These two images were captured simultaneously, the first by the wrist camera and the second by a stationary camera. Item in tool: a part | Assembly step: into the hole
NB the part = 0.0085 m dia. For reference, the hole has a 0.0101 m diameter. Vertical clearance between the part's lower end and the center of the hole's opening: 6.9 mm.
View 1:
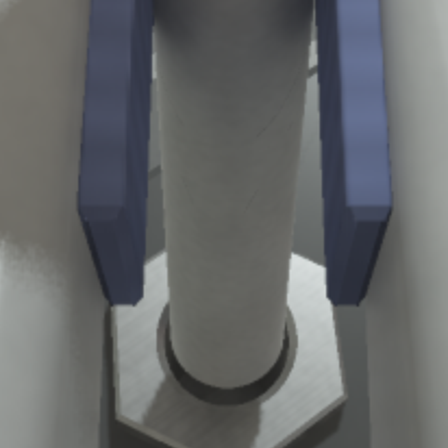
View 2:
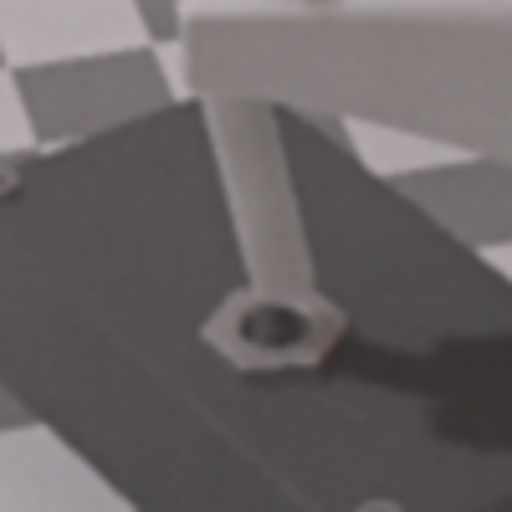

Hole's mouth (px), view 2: (275, 323)
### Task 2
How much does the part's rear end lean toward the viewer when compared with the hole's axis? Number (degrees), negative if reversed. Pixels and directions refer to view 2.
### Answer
+1
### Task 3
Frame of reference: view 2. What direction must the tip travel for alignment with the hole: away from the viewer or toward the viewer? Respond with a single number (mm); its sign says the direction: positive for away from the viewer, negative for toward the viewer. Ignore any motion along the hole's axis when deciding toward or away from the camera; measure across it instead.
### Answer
0
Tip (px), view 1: (227, 332)
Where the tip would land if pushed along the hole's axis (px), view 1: (224, 356)
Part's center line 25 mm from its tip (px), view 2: (243, 133)
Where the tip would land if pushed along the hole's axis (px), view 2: (285, 324)
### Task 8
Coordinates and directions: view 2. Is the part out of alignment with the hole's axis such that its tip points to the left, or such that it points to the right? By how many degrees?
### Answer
Right, 10°
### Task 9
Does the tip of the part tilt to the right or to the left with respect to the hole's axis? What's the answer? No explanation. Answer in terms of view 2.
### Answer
Right
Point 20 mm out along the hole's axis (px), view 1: (236, 257)
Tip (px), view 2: (284, 283)
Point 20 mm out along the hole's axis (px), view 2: (269, 202)
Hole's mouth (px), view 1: (227, 338)
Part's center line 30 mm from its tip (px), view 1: (231, 100)
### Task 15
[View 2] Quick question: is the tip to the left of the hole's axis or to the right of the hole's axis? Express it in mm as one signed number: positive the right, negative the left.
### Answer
+1
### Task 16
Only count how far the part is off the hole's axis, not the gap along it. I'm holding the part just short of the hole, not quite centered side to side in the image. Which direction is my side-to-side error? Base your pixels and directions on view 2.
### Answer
Rightward.
